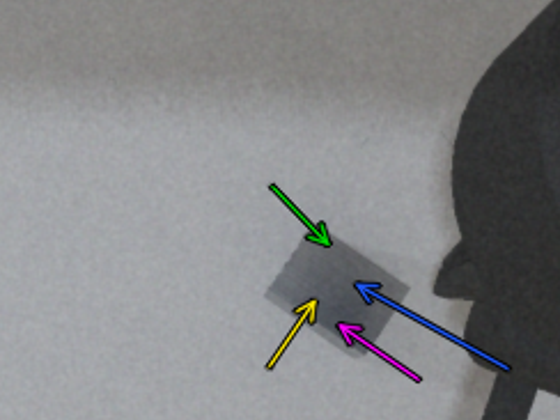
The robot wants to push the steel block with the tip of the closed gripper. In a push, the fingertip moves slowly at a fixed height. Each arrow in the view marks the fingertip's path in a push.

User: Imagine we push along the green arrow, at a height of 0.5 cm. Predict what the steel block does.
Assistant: It slides, and turns clockwise by about 10° (seen from above).
